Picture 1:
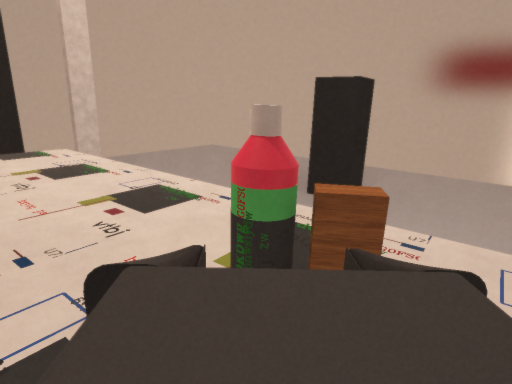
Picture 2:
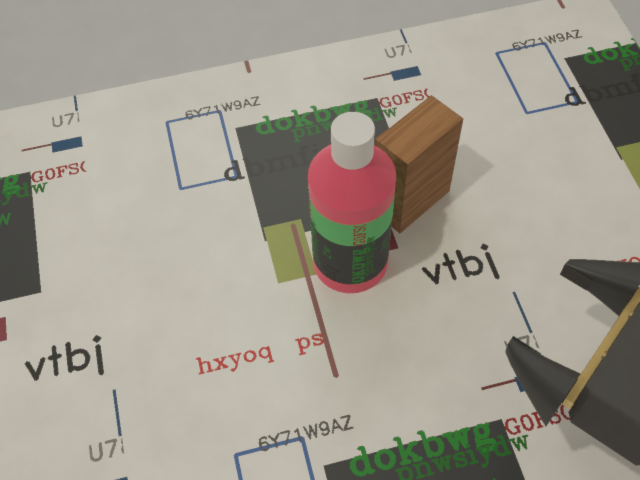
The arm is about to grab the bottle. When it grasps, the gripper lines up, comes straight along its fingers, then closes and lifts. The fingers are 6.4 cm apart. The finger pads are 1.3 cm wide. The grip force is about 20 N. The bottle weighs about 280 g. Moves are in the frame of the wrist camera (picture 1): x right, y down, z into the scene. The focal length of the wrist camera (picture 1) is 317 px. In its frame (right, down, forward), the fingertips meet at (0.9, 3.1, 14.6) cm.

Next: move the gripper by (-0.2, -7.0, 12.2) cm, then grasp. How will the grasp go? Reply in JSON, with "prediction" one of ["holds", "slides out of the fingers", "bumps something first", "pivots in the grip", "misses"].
{"prediction": "slides out of the fingers"}

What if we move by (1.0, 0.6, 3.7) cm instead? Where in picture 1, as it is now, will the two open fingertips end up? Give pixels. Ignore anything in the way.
(233, 254) and (344, 256)

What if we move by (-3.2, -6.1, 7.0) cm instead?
(174, 147) and (268, 149)
